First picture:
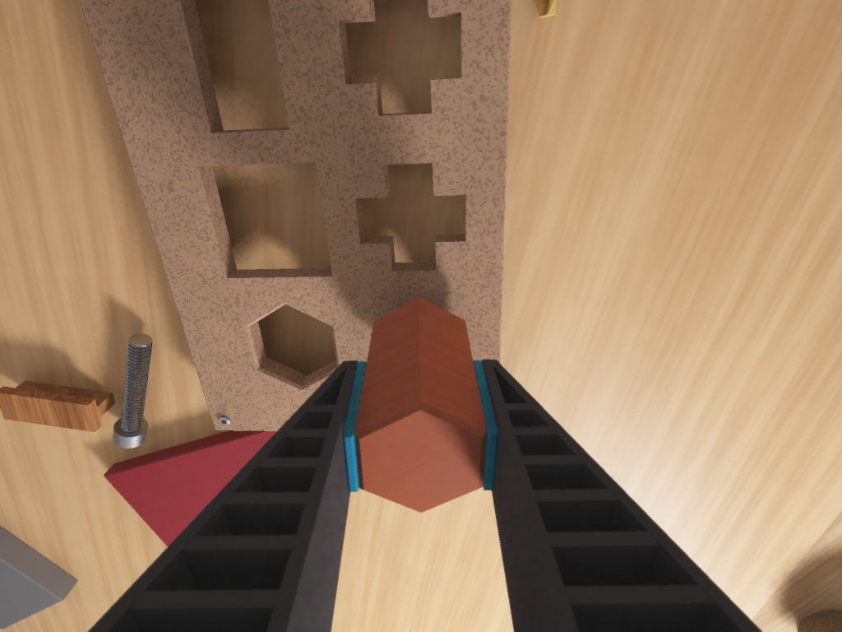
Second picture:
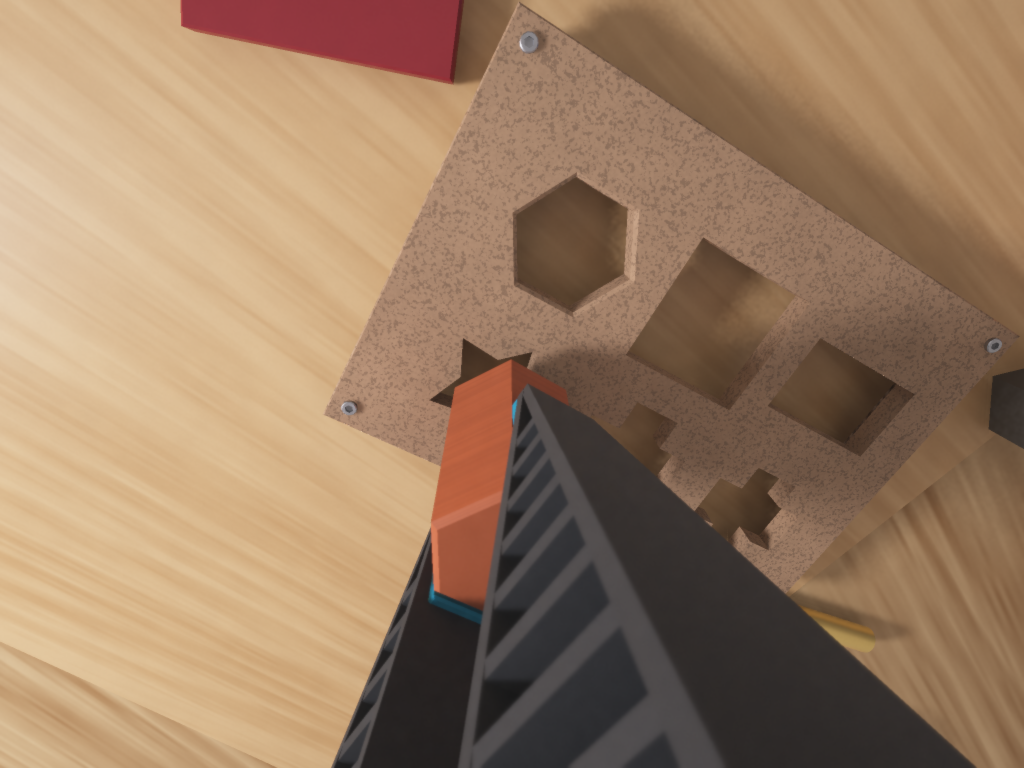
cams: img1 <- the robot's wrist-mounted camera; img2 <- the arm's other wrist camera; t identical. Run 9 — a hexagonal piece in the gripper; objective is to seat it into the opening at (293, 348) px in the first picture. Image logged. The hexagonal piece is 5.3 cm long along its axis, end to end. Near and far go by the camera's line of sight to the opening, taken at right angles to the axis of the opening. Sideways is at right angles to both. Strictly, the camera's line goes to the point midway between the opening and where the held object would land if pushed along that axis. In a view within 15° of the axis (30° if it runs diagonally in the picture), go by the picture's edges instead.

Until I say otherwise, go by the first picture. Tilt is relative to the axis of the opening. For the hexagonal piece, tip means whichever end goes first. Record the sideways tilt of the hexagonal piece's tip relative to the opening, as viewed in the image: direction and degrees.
Left, 4°

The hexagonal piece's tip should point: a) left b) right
b

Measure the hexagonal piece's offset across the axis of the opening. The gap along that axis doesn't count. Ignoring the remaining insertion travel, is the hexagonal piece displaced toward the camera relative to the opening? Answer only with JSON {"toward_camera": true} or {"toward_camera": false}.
{"toward_camera": true}

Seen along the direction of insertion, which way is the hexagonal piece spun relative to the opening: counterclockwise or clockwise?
It's spun clockwise.

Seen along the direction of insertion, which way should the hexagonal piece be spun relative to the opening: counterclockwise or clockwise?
It should be spun counterclockwise.

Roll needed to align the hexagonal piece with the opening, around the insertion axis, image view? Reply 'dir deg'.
ccw 2

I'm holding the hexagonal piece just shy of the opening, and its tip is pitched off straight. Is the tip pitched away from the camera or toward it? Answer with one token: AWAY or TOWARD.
AWAY

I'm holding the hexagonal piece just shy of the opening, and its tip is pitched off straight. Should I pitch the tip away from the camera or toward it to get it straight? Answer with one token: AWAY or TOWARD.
TOWARD

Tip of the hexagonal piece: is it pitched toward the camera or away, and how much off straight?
Away, 2°

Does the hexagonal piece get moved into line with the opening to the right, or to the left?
left

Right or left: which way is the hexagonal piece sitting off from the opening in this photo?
right

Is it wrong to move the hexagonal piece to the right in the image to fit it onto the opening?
Yes
